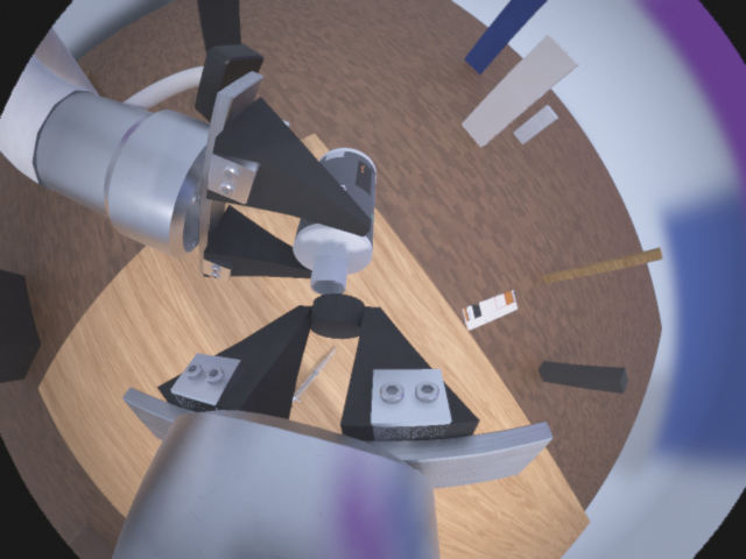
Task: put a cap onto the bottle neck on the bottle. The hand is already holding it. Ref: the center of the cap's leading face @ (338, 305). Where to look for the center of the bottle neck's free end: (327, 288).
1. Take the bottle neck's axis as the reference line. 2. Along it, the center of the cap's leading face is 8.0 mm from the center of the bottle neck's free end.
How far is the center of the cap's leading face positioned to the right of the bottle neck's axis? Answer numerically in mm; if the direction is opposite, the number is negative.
+6.2
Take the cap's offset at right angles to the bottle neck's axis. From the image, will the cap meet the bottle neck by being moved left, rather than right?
Yes
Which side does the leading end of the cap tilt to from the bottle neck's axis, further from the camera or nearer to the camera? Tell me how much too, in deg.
1 deg further
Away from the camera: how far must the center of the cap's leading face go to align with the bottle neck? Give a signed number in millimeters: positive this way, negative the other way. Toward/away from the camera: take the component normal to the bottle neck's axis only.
-0.4
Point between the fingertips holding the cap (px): (339, 310)
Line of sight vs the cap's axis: 65 deg
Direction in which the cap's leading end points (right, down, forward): [-0.02, -0.85, 0.53]
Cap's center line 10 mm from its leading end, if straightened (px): (337, 325)
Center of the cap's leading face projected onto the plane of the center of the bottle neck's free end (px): (340, 290)
